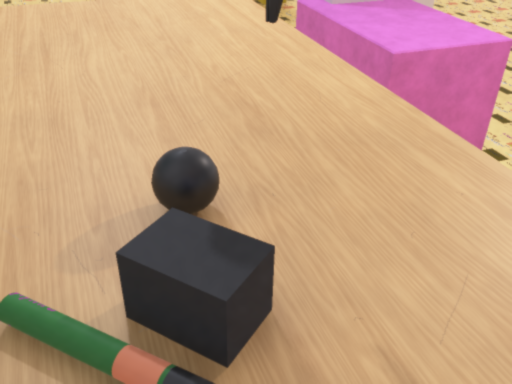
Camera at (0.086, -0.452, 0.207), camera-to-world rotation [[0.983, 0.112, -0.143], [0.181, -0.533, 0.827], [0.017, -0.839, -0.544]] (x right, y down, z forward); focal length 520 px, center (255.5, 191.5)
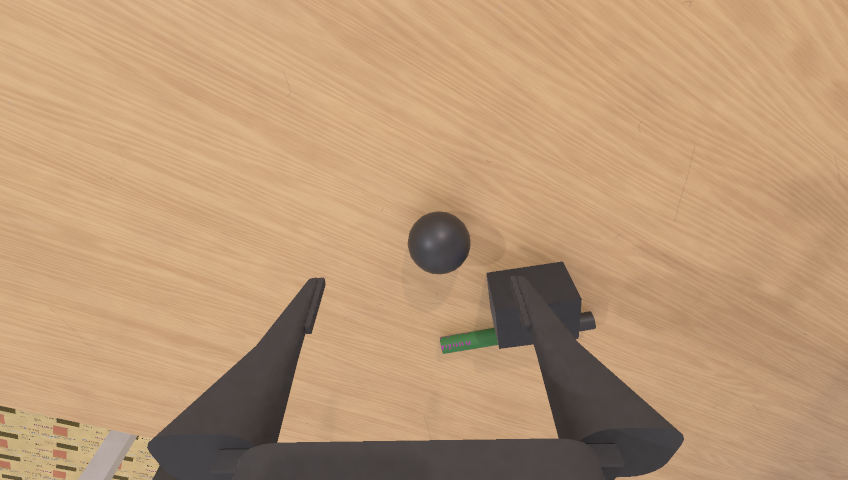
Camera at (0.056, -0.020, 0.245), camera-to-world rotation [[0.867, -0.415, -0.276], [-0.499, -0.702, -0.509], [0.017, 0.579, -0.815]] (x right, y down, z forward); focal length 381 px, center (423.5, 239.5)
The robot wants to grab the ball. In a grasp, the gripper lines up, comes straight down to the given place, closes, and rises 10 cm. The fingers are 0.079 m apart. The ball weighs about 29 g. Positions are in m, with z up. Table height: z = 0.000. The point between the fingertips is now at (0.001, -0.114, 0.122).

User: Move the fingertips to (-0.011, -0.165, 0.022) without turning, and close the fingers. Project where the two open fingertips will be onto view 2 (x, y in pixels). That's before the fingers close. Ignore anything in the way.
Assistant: (382, 240) and (492, 239)

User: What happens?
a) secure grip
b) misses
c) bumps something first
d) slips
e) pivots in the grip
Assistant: a

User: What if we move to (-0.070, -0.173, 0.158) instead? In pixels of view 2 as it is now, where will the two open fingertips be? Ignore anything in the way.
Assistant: (271, 466) and (435, 463)

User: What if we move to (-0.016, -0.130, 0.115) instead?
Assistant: (321, 306) and (486, 304)
